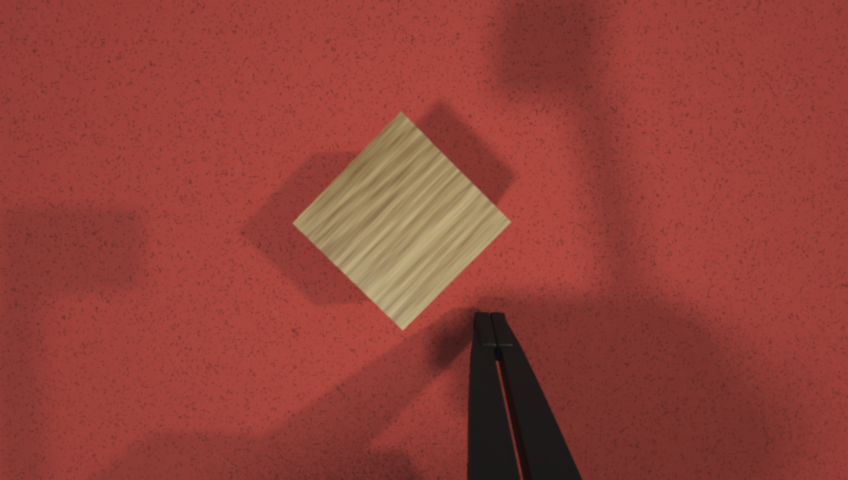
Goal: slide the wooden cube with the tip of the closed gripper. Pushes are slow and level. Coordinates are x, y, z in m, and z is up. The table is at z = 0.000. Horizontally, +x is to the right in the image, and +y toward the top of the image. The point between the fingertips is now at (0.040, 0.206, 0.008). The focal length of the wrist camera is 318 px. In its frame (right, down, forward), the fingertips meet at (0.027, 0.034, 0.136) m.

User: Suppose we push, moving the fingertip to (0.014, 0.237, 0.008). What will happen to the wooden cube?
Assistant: It slides along with almost no turn.

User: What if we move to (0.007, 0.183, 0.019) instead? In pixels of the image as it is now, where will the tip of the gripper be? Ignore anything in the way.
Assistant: (409, 385)
